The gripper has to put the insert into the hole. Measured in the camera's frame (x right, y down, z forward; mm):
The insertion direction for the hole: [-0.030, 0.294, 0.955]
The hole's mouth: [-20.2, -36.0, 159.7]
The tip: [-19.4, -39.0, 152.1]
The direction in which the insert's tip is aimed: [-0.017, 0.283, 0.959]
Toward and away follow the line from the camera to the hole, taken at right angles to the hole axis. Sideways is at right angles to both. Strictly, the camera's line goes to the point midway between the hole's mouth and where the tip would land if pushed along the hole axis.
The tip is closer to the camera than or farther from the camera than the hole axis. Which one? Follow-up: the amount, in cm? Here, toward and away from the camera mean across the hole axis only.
Farther, 0.05 cm

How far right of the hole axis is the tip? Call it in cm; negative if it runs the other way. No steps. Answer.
0.07

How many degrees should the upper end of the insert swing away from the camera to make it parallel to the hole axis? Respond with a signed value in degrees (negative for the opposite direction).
1

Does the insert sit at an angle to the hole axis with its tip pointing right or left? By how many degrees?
Right, 1 degree
